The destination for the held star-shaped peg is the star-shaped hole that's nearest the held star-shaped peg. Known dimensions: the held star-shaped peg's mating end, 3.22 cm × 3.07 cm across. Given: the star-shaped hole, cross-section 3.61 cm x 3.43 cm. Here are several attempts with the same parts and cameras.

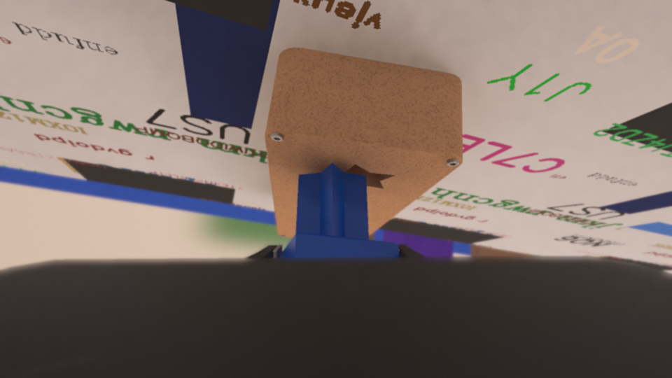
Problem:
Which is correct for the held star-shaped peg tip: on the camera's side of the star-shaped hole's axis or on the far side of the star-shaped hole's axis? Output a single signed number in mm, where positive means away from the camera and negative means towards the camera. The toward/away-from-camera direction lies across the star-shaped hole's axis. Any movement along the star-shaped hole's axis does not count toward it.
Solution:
-5.0
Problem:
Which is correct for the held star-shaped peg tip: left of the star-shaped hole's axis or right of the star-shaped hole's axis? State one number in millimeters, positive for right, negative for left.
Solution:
-13.6
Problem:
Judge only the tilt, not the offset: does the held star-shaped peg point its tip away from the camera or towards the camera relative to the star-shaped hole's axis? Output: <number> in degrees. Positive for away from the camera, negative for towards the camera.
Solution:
8
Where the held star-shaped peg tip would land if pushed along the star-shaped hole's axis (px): (333, 172)

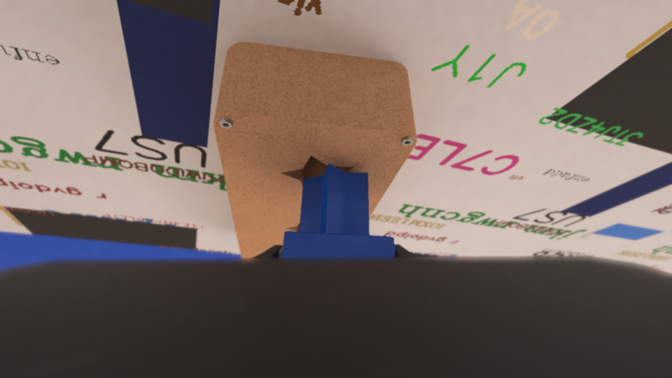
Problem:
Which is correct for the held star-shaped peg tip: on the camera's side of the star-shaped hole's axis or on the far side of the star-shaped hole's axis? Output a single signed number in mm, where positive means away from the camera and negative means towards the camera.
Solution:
1.7
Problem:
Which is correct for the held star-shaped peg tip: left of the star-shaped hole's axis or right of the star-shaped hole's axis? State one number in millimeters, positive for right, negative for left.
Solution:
9.2
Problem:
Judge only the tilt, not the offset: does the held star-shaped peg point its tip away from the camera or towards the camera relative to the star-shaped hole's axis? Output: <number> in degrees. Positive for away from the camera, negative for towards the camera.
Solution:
2
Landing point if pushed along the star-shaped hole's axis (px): (337, 177)
